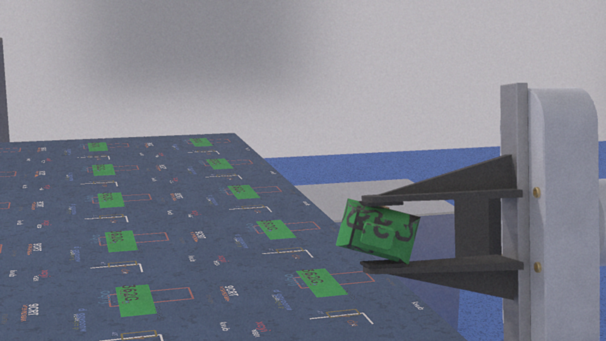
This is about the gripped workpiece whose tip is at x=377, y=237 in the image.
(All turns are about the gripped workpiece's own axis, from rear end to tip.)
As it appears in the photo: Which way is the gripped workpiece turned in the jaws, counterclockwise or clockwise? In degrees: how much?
clockwise, 15°
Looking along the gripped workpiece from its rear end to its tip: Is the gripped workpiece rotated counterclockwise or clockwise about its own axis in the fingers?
counterclockwise
